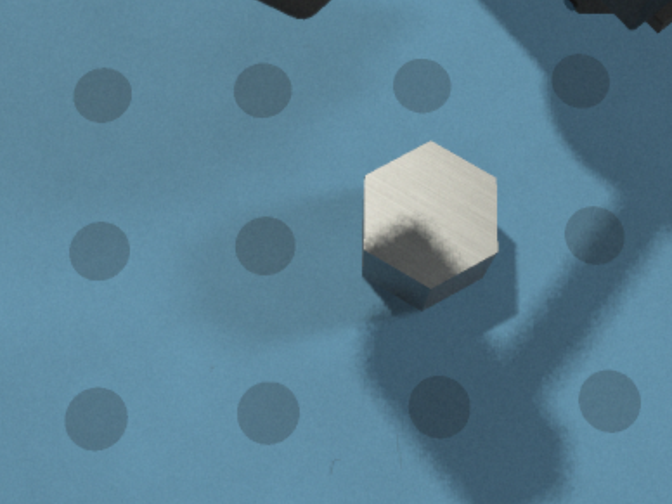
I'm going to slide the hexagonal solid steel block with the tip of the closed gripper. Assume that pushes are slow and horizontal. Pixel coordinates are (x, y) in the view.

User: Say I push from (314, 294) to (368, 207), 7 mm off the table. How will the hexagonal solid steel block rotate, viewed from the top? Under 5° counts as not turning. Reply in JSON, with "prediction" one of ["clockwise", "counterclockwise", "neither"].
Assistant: {"prediction": "clockwise"}
